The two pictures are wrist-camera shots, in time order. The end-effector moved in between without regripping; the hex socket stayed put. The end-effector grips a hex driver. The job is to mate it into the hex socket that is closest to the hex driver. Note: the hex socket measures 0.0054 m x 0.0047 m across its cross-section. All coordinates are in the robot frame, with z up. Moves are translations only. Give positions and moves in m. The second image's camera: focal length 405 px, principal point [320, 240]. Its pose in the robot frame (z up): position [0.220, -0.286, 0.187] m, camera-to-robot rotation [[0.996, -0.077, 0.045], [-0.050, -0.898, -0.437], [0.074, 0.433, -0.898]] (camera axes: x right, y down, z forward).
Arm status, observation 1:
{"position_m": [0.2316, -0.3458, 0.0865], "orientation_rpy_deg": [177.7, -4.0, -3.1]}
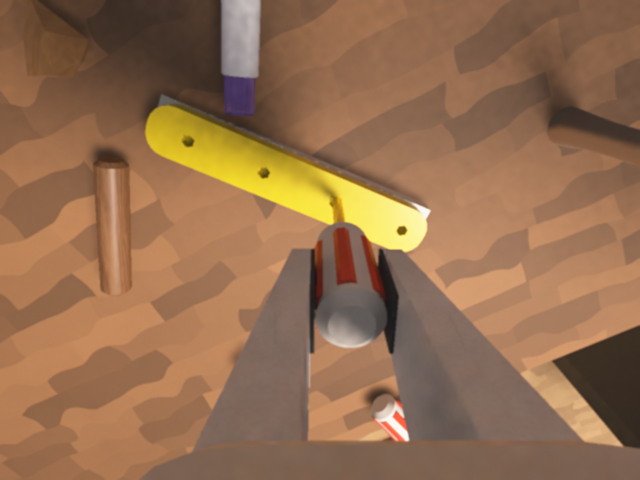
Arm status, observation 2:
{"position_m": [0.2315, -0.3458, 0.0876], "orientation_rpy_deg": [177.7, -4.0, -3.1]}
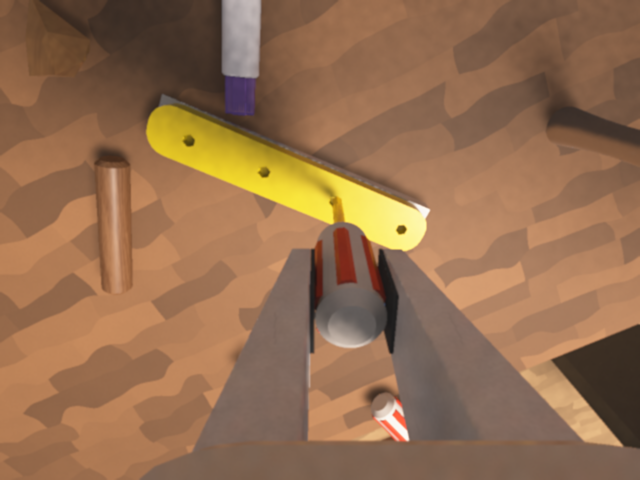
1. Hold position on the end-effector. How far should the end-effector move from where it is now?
[0.0000, 0.0000, 0.0000]
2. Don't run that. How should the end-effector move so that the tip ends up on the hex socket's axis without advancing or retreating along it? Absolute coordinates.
[0.2306, -0.3476, 0.0876]
